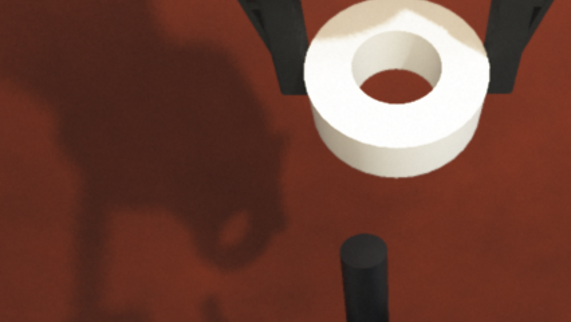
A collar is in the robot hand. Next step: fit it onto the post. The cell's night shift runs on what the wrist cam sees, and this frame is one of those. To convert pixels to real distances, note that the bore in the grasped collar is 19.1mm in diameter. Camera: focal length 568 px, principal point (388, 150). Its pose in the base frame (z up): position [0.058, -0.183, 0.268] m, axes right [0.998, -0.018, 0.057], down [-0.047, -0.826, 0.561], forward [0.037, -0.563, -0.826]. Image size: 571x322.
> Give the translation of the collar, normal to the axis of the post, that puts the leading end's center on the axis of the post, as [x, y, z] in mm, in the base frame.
[-8.9, -0.8, 29.0]
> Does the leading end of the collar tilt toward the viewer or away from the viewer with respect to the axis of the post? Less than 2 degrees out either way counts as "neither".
away
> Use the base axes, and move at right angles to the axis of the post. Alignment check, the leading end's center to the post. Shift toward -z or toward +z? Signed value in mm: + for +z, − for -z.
29
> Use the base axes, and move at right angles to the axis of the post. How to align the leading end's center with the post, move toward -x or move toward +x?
-x
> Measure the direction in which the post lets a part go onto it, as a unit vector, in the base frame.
[0.00, -1.00, -0.03]
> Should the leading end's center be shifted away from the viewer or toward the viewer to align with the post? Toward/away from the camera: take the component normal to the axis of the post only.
toward
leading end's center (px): (396, 102)
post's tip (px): (363, 250)
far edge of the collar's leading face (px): (392, 36)
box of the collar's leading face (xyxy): [313, 37, 479, 177]
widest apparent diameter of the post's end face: 48 px
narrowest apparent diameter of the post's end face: 35 px
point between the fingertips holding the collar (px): (396, 83)
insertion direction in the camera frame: [0.02, 0.81, 0.59]
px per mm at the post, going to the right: 4.9
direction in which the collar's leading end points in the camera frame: [0.00, 0.47, 0.88]
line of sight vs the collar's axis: 33 degrees
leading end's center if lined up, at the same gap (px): (359, 184)
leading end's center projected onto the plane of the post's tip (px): (396, 163)
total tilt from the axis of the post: 26 degrees
